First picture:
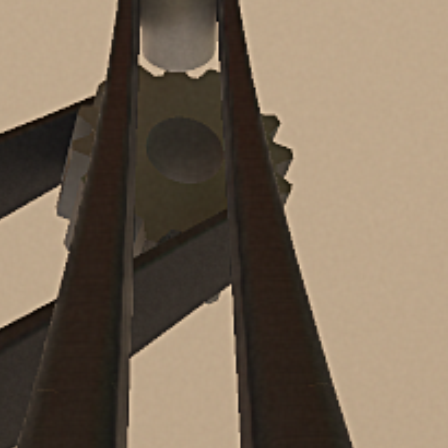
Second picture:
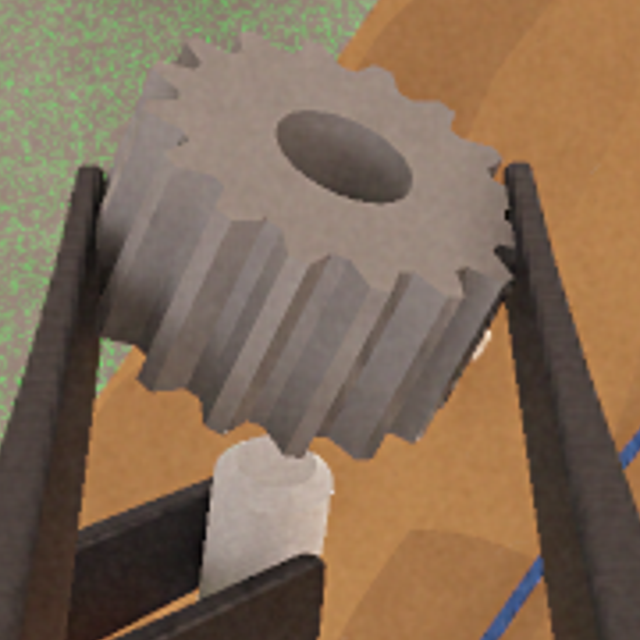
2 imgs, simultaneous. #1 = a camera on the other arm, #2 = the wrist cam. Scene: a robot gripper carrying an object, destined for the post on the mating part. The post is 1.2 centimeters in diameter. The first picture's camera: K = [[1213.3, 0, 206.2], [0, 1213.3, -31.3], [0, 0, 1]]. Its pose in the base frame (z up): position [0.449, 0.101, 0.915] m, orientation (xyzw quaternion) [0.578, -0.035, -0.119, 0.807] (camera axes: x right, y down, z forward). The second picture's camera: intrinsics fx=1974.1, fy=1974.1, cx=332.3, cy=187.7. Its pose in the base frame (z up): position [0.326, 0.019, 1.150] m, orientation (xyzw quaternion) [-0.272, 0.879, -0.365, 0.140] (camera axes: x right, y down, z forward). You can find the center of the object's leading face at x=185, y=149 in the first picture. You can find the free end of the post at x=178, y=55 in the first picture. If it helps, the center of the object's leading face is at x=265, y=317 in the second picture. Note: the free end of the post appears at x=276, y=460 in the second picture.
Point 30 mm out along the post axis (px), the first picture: x=180, y=185
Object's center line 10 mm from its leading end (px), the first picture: x=172, y=182
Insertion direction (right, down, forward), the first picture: [0.01, -0.80, -0.60]
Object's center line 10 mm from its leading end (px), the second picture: x=304, y=237
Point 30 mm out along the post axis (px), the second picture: x=314, y=203
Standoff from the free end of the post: 17.9 mm
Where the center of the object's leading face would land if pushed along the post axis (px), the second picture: x=244, y=466
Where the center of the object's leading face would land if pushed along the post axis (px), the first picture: x=184, y=69
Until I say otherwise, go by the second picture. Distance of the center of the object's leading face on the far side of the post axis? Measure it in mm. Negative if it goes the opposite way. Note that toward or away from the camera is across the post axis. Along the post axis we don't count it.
-1.6
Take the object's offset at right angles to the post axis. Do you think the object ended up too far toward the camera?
Yes
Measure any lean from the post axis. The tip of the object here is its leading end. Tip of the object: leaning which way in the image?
Left
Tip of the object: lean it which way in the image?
Right
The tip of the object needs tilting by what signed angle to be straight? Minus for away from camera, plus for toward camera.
+3°
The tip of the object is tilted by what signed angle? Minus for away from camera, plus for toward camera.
-3°
